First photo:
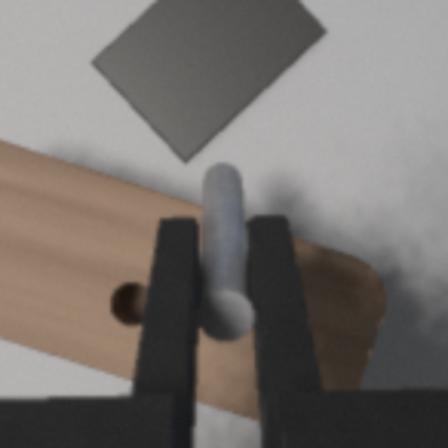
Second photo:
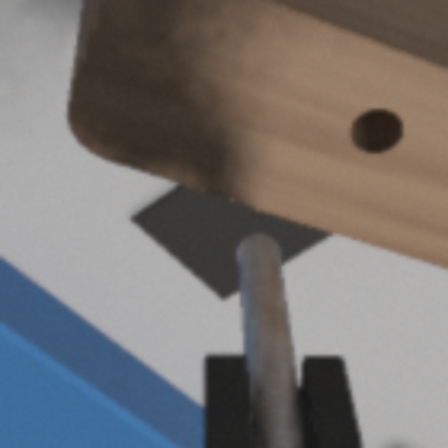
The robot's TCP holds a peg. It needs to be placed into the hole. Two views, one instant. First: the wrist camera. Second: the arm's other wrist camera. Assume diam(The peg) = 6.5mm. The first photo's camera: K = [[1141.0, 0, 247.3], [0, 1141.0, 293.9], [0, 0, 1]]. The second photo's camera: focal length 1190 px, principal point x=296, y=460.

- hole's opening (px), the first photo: x=132, y=304
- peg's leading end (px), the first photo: x=222, y=181
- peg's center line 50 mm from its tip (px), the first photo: x=224, y=285
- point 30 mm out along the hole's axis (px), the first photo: x=118, y=313
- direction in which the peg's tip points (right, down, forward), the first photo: [-0.03, -0.35, 0.94]
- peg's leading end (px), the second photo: x=258, y=254
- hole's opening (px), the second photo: x=376, y=131
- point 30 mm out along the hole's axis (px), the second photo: x=395, y=278
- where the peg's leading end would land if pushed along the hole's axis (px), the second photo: x=258, y=237
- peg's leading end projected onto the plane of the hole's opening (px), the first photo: x=222, y=183

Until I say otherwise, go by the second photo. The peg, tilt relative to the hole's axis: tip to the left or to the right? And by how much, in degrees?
left, 3°

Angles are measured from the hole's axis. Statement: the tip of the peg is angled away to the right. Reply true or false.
false

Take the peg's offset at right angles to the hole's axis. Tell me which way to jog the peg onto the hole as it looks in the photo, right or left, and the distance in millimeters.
Right, 18 millimeters

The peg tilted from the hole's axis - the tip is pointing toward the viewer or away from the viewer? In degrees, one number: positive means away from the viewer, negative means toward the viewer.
18

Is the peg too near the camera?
No

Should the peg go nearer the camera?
Yes
